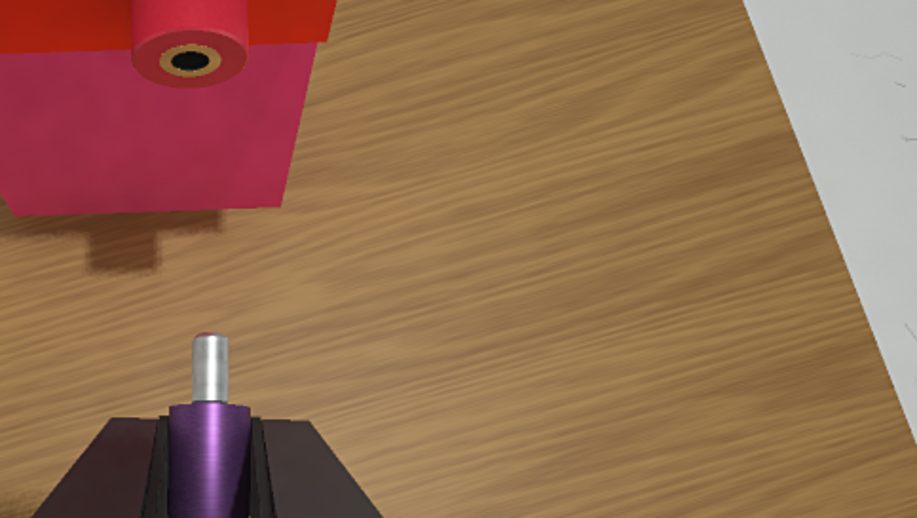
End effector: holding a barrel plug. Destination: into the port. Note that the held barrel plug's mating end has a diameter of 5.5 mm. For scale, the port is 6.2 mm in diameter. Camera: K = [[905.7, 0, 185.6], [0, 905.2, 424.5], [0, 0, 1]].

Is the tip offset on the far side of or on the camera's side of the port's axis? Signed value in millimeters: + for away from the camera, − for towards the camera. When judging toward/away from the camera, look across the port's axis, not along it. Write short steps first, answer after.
Tip at (210, 334), port at (190, 61)
Gap along the axis ≈ 44.9 mm
Pushed straight in, it lands at (202, 49)
Its miss has a component of 10.8 px towards the camera
Scale that way ≈ 3.32 px/mm
Offset = 10.8 / 3.32 = 3.3 mm
Answer: -3.3
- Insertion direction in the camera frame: [-0.02, -0.99, 0.11]
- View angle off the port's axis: 62°
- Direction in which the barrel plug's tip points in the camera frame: [0.01, -1.00, 0.08]
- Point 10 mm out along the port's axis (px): (191, 121)
